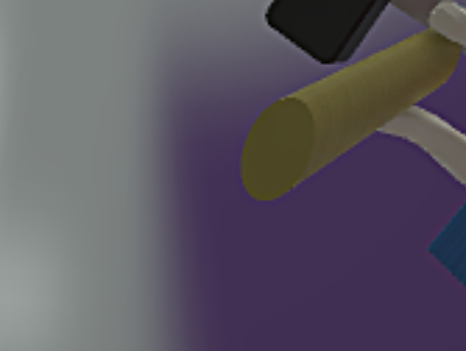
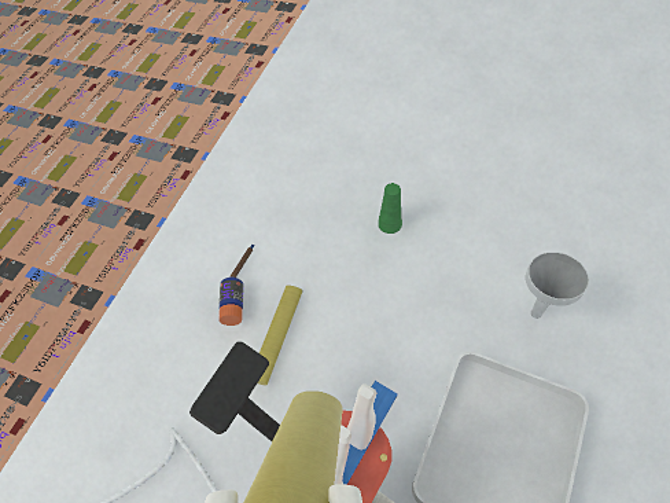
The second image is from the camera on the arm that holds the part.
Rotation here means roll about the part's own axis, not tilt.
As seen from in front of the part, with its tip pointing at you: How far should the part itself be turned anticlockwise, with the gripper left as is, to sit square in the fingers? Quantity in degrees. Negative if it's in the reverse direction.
-9
